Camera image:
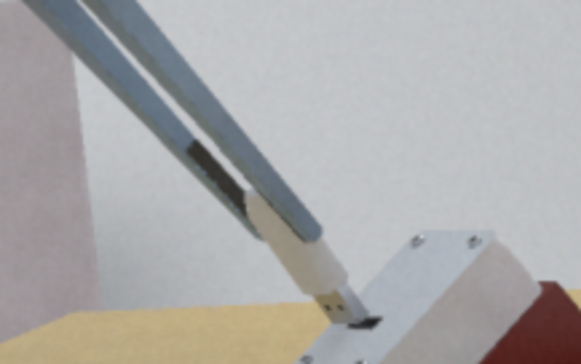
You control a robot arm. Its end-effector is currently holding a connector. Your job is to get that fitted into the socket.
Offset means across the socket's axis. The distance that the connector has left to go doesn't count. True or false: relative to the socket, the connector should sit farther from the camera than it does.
False
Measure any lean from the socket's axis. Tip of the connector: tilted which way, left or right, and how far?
4° to the left
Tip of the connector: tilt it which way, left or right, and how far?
4° to the right
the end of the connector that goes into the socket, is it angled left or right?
left
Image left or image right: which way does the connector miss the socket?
Image left
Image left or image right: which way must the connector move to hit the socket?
Image right
